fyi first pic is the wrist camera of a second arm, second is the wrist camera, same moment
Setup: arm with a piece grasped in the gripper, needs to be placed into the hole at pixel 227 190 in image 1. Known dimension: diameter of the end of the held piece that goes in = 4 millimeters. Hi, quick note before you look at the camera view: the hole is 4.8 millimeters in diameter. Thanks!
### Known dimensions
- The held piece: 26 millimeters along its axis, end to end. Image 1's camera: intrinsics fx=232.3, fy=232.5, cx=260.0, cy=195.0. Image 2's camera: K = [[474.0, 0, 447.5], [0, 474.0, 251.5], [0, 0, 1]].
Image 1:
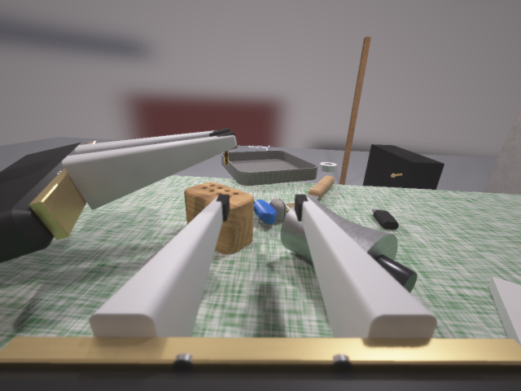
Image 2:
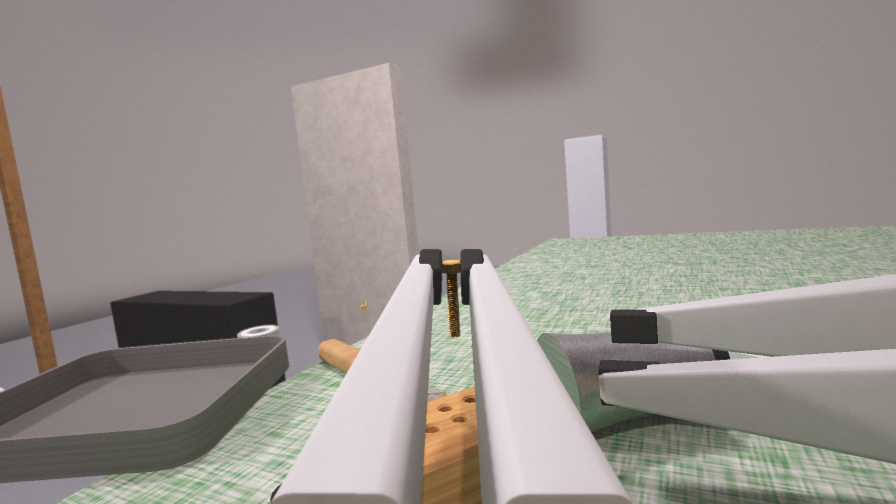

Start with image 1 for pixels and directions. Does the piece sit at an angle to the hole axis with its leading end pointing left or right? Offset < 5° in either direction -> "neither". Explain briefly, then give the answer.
Leading end at (226, 164)
10 mm back along its center line: (226, 153)
If it were straight, that would be at (226, 153)
The difference has a component of 0.3 px left
At about 1.21 px/mm, that's 0.3 / 1.21 = 0.2 mm
Its back end leans asin(0.2 / 10) = 1° that way, so its leading end points right
=> neither

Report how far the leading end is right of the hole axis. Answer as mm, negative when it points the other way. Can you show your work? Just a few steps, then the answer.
Leading end at (226, 164), hole at (227, 190)
Gap along the axis ≈ 25.6 mm
Pushed straight in, it lands at (227, 192)
Its miss has a component of 0.3 px left
Scale that way ≈ 1.11 px/mm
Offset = 0.3 / 1.11 = 0.3 mm
=> -0.3

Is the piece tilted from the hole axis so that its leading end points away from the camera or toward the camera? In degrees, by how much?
Away, 3°

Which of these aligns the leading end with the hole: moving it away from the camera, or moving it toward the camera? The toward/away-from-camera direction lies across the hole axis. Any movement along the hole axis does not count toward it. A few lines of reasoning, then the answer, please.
Image 1: leading end at (226, 164), hole at (227, 190)
Image 2: leading end at (454, 336), hole at (445, 407)
Let g be the gap along the axis, d the offset away from image 1's camera, and s the offset to the right in image 1
s ≈ -0.3 mm
In image 1 it looks 22.0 mm out along the axis: 0.94 g + 0.35 d = 22.0
In image 2 it looks 5.4 mm across the axis (right is positive): -0.96 d + 0.29 s = 5.4
Solving: g = 25.5 mm, d = -5.7 mm
=> Away

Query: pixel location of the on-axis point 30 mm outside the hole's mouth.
(226, 158)

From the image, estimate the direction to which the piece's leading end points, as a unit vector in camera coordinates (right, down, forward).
[-0.02, 0.91, 0.42]

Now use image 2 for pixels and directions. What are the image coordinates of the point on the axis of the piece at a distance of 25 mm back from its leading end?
(451, 263)

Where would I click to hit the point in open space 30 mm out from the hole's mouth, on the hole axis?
(437, 323)

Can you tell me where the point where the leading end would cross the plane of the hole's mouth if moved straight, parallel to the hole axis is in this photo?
(461, 408)

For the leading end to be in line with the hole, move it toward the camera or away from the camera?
Away
